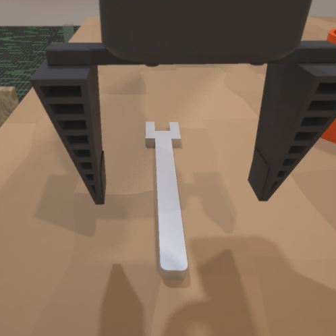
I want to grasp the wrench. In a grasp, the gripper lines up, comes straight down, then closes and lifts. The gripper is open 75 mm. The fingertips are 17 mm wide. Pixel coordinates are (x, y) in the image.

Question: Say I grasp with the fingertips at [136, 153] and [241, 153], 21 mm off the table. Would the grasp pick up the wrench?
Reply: No
